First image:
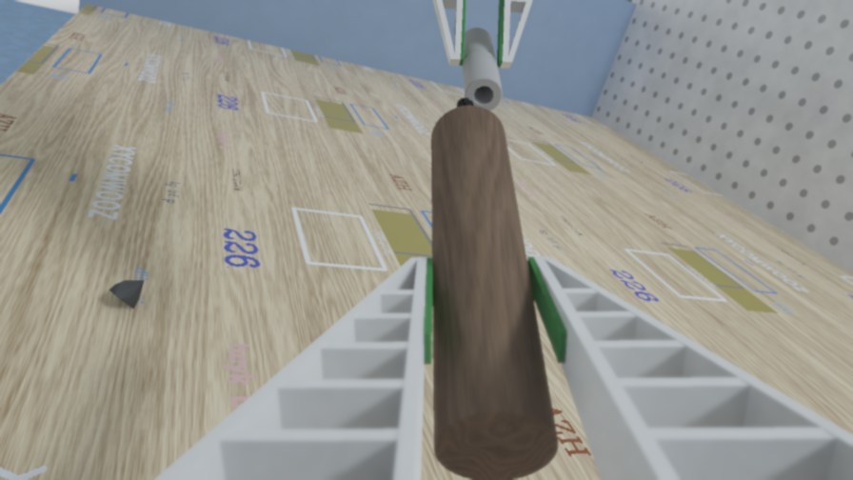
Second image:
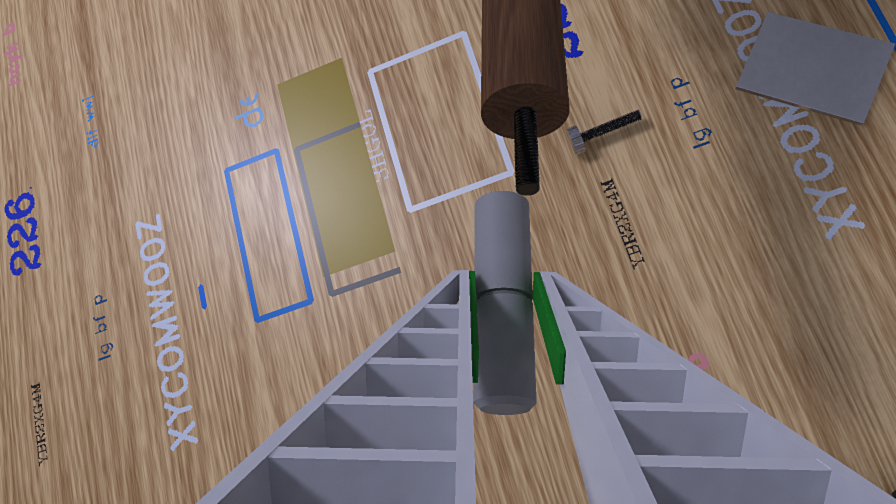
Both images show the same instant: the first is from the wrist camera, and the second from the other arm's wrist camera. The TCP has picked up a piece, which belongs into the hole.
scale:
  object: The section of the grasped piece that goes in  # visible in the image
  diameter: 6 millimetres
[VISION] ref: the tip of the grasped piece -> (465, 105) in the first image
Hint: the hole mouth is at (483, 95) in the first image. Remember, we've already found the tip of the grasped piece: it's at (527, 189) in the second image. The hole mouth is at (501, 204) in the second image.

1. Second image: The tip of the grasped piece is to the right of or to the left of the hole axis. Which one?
right
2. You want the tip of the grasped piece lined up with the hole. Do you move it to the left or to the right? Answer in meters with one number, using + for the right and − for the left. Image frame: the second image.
-0.0063
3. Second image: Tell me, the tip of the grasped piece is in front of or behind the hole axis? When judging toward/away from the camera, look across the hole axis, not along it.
behind
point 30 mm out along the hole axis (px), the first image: (490, 139)
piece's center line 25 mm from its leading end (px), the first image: (468, 142)
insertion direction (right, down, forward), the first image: [0.01, -0.63, 0.78]
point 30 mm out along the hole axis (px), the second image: (500, 103)
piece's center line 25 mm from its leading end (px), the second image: (524, 107)
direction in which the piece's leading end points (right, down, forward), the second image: [-0.02, 0.90, -0.44]
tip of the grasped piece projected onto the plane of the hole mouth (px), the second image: (528, 207)
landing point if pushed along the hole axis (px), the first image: (464, 98)
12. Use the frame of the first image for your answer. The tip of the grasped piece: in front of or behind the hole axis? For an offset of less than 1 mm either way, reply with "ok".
ok
